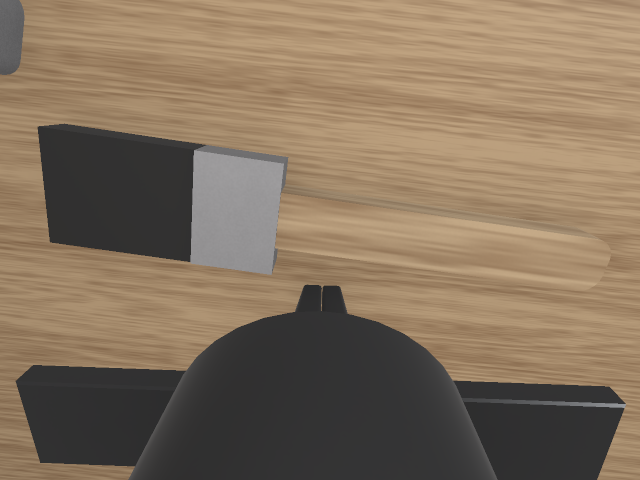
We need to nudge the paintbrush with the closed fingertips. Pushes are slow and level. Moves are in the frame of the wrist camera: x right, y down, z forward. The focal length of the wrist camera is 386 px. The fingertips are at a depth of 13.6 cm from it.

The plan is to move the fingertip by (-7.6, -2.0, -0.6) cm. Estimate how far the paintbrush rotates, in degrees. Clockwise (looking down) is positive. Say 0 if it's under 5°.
0
